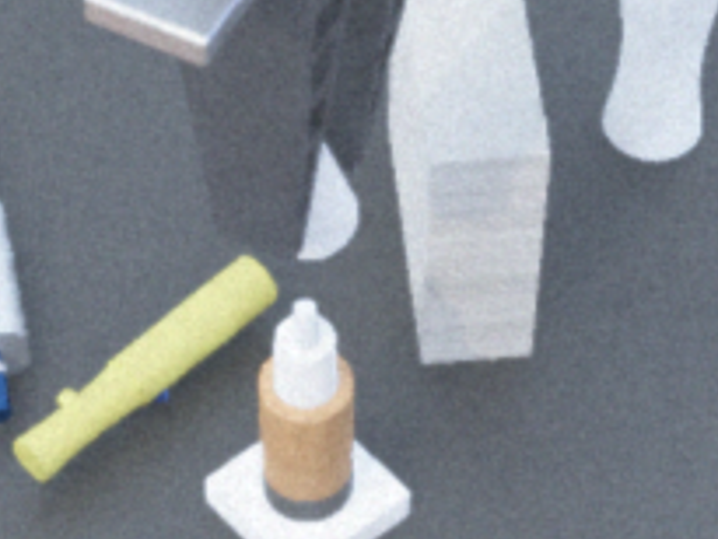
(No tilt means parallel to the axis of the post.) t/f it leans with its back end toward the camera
true

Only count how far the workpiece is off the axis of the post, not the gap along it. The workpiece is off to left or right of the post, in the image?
Right

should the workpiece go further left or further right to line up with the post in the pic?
further left

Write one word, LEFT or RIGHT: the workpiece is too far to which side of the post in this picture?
RIGHT

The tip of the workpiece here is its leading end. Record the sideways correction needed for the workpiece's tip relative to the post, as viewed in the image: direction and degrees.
Left, 15°
